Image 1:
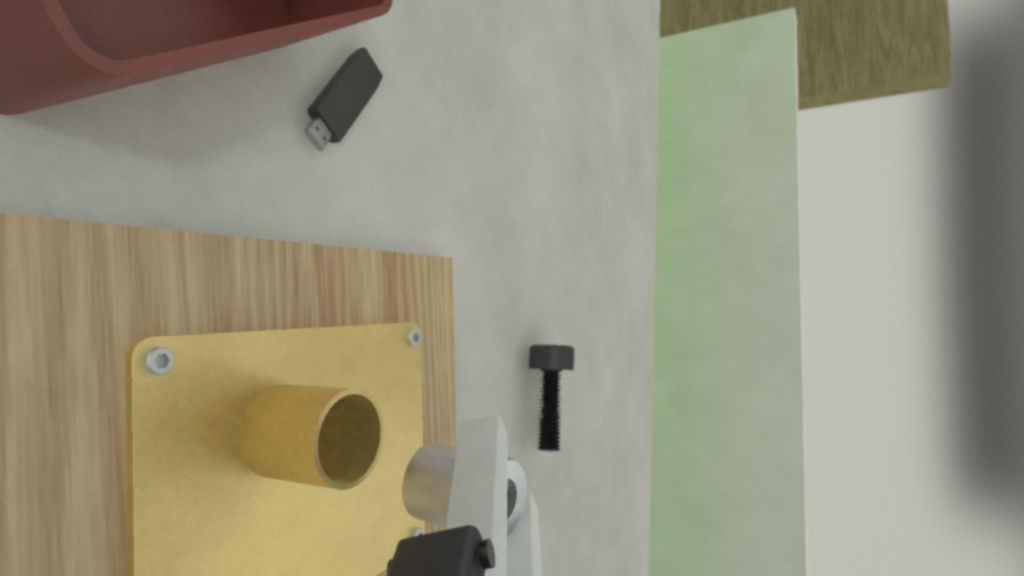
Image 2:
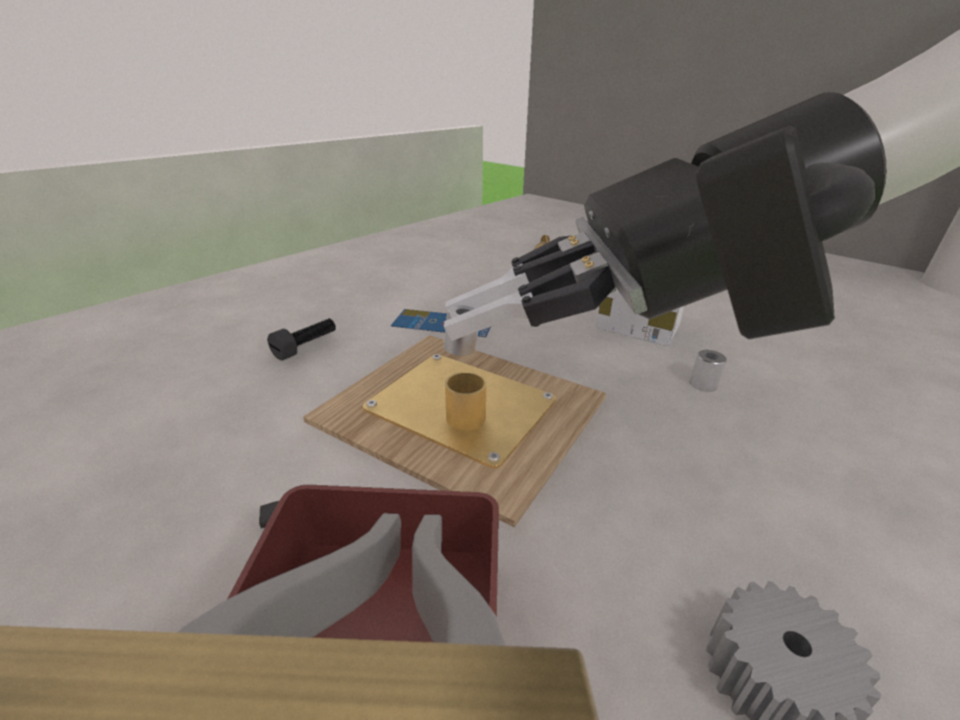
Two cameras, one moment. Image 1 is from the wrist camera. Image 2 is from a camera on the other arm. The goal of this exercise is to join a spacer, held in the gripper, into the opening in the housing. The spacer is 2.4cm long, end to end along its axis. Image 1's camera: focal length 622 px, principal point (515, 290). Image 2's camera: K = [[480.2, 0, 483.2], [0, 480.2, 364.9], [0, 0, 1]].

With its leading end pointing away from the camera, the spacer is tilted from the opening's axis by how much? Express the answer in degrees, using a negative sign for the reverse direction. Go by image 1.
4.6
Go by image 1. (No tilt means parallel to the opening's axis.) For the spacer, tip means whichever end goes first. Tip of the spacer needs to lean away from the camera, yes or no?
No
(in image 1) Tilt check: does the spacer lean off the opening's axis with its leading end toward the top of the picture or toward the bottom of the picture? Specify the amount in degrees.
5.0 deg up
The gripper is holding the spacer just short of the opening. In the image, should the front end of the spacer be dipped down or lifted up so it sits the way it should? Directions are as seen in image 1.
down
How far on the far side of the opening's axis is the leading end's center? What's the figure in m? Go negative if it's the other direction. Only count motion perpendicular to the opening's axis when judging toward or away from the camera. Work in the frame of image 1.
0.0155
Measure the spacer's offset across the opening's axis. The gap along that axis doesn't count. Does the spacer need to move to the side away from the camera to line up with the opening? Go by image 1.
No
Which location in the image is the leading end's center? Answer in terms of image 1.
(429, 480)
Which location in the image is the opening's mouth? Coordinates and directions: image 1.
(351, 438)
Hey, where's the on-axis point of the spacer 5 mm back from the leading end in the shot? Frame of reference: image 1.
(443, 484)
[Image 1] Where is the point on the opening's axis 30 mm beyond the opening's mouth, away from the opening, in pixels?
(448, 449)
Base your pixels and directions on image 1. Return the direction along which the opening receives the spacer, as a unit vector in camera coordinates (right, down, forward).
[-0.88, 0.03, 0.48]
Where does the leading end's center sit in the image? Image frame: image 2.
(459, 347)
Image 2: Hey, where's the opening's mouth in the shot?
(465, 382)
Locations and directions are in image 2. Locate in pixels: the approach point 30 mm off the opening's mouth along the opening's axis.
(465, 339)
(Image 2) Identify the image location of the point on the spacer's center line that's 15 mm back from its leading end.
(462, 326)
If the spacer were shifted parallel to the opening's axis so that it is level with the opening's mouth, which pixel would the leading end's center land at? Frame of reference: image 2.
(459, 367)
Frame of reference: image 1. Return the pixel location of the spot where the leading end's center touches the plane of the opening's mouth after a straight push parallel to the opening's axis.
(384, 473)
